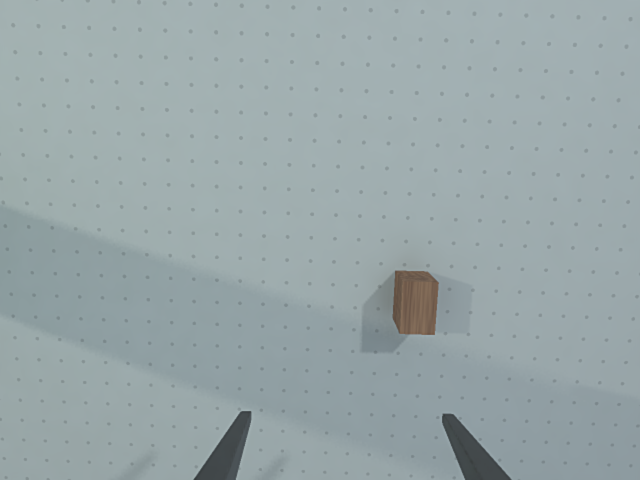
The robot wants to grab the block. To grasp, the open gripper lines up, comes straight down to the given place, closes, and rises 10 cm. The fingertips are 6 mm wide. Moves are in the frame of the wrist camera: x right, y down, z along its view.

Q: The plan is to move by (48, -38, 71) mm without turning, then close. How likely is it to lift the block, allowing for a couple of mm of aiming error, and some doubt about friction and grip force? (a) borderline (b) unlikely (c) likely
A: a

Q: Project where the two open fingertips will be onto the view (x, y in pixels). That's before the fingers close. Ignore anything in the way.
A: (348, 304) and (486, 305)
